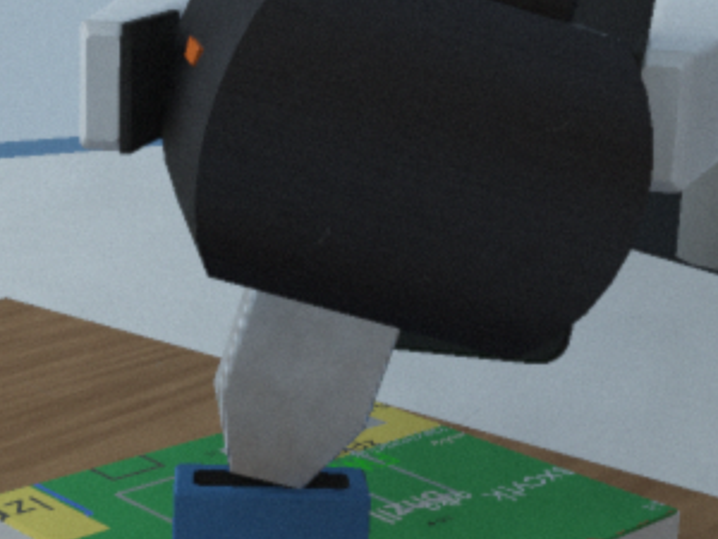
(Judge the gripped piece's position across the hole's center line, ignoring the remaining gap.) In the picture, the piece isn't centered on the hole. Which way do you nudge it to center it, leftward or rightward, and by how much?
Rightward, 1 mm
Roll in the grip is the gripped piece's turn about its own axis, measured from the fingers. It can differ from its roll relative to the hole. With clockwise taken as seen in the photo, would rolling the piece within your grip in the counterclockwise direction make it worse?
Yes
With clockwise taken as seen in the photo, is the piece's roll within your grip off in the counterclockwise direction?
Yes
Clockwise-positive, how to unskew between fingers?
+23°
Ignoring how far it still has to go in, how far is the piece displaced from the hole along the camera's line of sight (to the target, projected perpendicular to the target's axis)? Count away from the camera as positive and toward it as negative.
-3 mm
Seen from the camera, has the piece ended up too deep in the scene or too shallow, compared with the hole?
Too shallow
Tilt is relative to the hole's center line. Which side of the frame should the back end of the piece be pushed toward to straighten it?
Left
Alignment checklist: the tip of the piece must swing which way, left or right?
right
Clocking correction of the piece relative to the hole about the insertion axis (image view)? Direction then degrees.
CW 7 deg
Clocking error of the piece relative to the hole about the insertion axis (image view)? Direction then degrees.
CCW 7 deg
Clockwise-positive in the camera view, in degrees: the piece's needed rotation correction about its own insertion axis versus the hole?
7°
